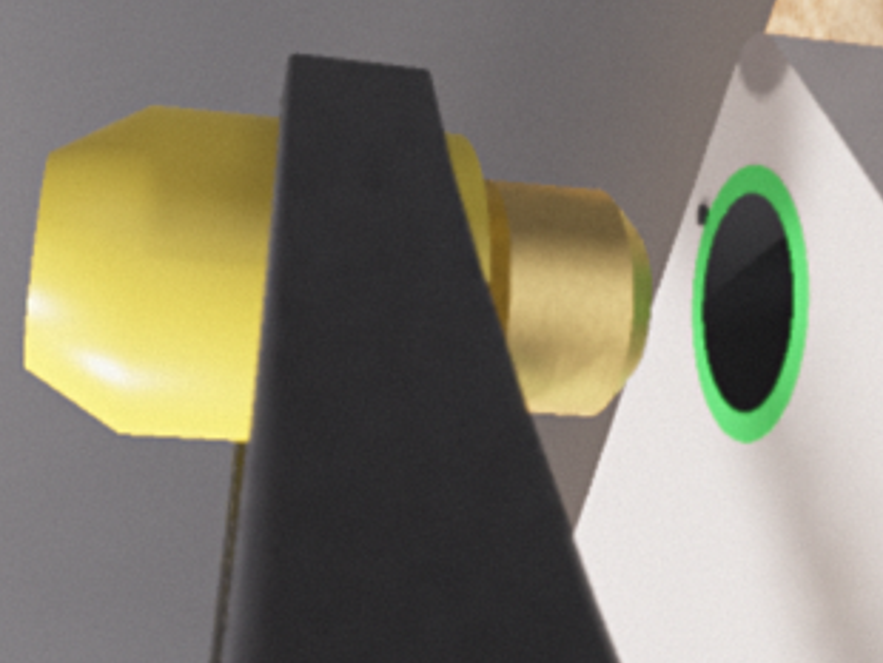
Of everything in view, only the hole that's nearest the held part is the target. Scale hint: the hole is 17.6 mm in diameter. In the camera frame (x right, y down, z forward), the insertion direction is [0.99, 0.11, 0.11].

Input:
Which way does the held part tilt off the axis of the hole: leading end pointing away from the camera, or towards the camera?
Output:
away
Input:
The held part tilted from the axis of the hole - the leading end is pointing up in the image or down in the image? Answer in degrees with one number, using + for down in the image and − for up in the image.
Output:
-1
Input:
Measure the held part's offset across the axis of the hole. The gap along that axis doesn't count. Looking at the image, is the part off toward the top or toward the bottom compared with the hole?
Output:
It's off toward the bottom of the image.
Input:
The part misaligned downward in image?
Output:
Yes
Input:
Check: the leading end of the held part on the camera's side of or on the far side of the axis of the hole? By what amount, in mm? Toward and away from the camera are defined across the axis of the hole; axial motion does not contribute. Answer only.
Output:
camera's side, 3 mm
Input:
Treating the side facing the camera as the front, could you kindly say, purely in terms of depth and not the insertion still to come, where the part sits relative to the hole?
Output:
In front of it
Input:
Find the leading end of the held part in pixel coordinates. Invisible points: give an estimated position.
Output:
(622, 303)
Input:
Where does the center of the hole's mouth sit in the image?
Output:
(745, 301)
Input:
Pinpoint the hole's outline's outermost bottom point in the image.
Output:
(739, 413)
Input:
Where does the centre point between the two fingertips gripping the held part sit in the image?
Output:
(327, 240)
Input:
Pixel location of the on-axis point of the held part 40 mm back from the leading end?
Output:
(97, 262)
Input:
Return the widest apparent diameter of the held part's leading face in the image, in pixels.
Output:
157 px
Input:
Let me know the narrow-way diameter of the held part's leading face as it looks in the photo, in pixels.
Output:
58 px
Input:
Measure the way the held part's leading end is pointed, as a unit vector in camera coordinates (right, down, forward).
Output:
[0.98, 0.10, 0.15]
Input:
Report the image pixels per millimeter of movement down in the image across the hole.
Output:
12.6
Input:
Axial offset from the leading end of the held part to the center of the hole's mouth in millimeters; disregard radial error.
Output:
11 mm
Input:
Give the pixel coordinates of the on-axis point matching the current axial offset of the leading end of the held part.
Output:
(609, 288)
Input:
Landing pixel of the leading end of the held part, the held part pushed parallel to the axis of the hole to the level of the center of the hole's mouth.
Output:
(761, 316)
